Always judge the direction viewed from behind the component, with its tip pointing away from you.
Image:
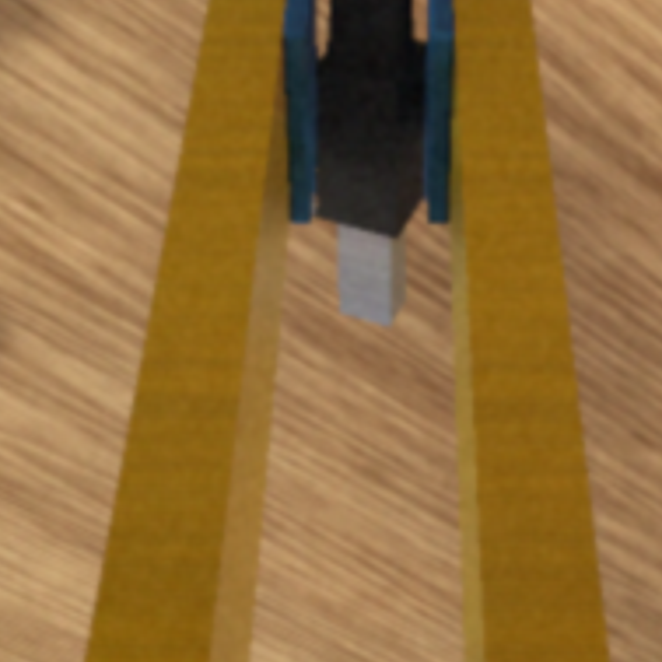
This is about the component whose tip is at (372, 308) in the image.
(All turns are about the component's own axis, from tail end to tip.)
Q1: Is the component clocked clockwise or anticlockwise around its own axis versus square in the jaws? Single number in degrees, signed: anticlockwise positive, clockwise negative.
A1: -22
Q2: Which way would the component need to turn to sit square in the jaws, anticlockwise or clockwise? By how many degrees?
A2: 22 degrees anticlockwise
